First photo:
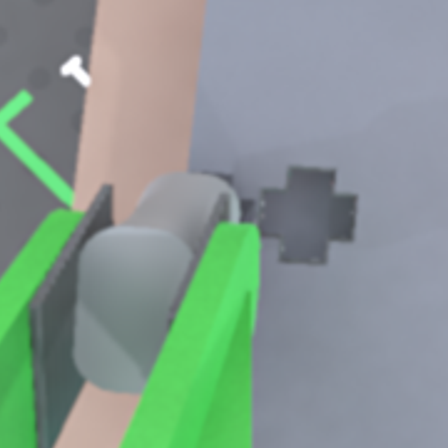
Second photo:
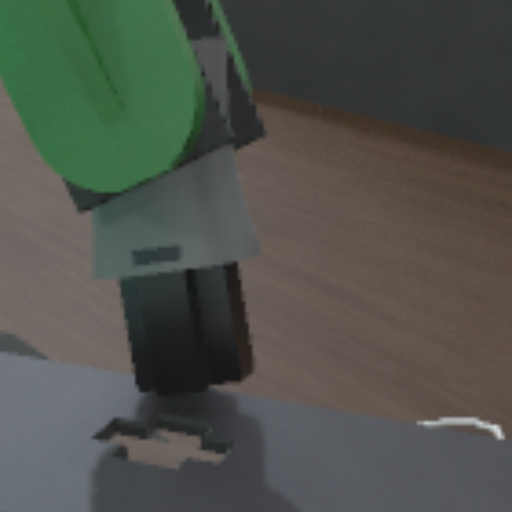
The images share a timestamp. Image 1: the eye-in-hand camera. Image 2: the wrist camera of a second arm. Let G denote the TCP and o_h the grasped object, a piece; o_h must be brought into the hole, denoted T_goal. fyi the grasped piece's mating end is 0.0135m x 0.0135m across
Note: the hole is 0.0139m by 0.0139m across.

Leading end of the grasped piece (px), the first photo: [210, 214]
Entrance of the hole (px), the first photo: [307, 215]
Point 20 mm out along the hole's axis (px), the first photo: [306, 218]
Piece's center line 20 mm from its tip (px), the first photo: [178, 255]
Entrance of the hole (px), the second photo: [165, 439]
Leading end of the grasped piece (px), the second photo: [196, 382]
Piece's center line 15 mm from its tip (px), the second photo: [176, 263]
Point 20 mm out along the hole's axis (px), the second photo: [175, 271]
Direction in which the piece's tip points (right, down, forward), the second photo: [0.17, 0.99, 0.04]
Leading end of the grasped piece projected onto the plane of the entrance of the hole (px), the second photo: [195, 398]
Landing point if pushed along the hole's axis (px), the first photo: [211, 214]
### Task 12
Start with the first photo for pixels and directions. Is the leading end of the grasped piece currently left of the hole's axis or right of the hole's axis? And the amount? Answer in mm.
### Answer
14.5 mm left
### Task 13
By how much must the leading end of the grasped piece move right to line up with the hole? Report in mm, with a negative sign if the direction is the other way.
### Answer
14.5
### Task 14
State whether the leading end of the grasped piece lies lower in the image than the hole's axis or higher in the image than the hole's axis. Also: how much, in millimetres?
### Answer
0.2 mm higher
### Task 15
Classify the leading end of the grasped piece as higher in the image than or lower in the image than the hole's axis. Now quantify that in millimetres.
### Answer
0.2 mm higher
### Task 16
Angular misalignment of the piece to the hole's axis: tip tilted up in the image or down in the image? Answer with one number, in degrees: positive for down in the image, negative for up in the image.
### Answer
-15
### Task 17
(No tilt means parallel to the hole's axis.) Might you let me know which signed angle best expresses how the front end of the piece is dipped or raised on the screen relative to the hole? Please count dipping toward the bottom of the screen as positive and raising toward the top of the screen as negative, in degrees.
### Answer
-15°
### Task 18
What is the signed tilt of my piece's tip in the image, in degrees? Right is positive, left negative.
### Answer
7°
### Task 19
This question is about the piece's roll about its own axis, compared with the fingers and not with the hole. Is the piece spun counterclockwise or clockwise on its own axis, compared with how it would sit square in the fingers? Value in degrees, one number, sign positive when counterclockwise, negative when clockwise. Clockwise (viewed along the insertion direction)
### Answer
0
